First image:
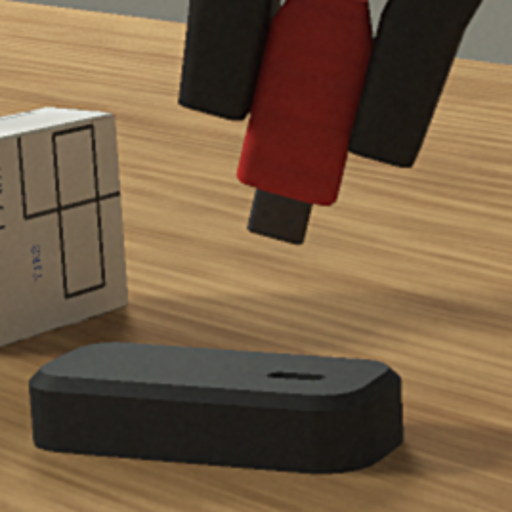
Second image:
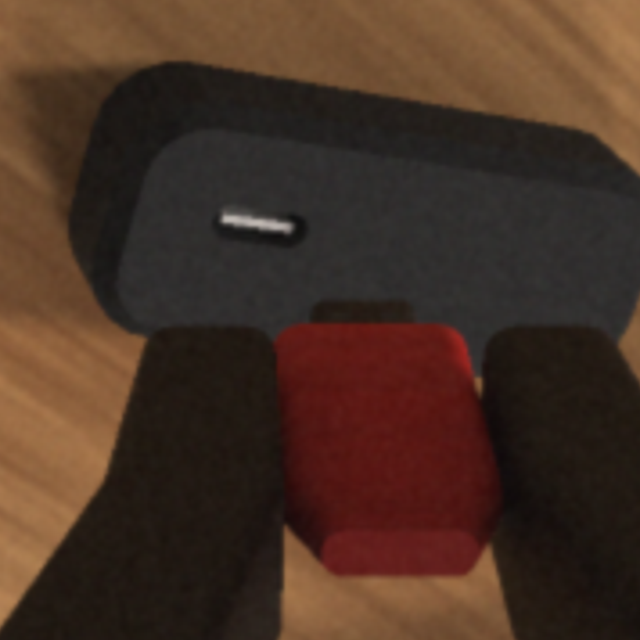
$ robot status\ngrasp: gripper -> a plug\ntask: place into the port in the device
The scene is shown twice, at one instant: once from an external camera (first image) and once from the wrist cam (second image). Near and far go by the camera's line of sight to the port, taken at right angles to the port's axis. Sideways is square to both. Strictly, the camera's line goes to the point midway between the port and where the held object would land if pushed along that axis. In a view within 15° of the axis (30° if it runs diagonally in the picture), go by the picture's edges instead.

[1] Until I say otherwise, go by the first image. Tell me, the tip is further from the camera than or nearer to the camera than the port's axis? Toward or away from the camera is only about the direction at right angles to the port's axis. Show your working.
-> The first image: tip at [274, 237], port at [296, 376]
The second image: tip at [362, 313], port at [260, 227]
Let g be the gap along the axis, d the offset away from the first image's camera, and s the offset to the right in the first image
s ≈ -2.0 mm
In the first image it looks 19.8 mm out along the axis: 0.96 g + 0.27 d = 19.8
In the second image it looks 10.1 mm out along the axis: 0.53 g + 0.79 d - 0.32 s = 10.1
Solving: g = 21.3 mm, d = -2.3 mm
=> Nearer
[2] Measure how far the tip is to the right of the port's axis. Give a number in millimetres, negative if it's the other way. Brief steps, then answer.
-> Tip at [274, 237], port at [296, 376]
Gap along the axis ≈ 21.2 mm
Pushed straight in, it lands at [282, 381]
Its miss has a component of 13.8 px to the left
Scale that way ≈ 7.02 px/mm
Offset = 13.8 / 7.02 = 2.0 mm
=> -2.0
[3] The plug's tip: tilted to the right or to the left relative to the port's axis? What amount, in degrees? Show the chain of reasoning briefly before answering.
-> Tip at [274, 237]
30 mm back along its center line: [322, 36]
If it were straight, that would be at [263, 24]
The difference has a component of 58.7 px to the right
At about 7.35 px/mm, that's 58.7 / 7.35 = 8.0 mm
Its tail end leans asin(8.0 / 30) = 15° that way, so its tip points to the left
=> 15 degrees left
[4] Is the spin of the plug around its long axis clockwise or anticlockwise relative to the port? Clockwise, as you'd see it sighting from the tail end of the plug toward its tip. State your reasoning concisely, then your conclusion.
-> Across its tip, its midline runs from [246, 229] to [303, 244]
Matched to the port, that would run from [249, 227] to [300, 246]
So it's rolled about 16° anticlockwise
=> Anticlockwise
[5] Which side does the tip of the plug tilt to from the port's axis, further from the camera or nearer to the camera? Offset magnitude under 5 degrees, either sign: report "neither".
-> Further
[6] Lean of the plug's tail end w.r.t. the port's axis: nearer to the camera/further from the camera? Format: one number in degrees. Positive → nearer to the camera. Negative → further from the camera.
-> 8
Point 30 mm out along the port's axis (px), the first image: [285, 172]
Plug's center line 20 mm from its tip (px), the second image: [380, 431]
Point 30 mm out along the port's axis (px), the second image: [381, 399]
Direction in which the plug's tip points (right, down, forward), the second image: [0.00, -0.42, 0.91]
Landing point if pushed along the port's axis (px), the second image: [278, 199]
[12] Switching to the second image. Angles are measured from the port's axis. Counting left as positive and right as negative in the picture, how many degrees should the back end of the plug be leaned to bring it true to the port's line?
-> -11°
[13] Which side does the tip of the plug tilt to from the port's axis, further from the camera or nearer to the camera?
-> Further
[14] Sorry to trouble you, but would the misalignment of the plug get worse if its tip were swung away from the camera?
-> Yes
